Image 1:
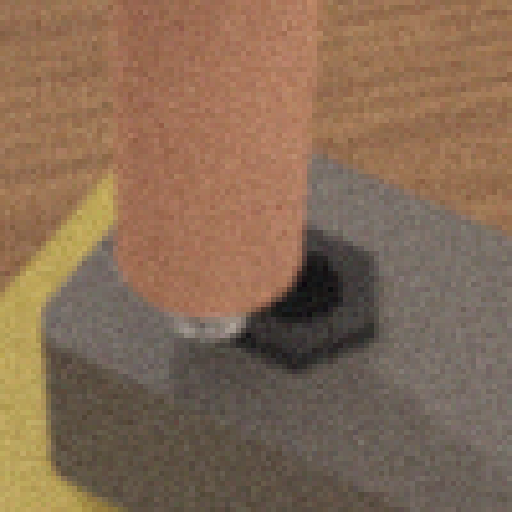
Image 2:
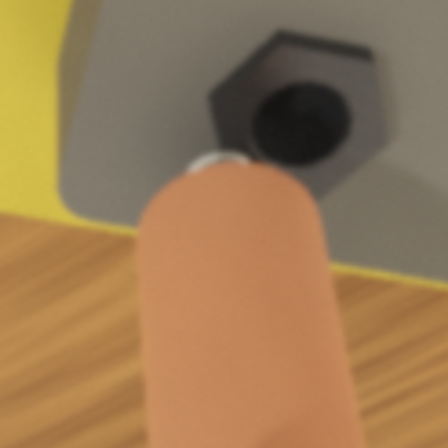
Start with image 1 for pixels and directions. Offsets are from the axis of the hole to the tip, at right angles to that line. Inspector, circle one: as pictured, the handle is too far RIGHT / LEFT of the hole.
Left
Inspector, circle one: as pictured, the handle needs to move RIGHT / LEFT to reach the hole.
Right
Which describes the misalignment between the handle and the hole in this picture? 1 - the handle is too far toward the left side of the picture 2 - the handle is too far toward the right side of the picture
1
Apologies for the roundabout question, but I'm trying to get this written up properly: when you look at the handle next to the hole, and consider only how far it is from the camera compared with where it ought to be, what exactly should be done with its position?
Move it farther from the camera
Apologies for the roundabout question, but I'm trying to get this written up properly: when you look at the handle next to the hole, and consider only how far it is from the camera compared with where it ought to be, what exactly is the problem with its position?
It's too close to the camera
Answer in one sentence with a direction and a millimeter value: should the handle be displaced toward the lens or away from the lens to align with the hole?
It should be displaced 5.2 mm away from the lens.
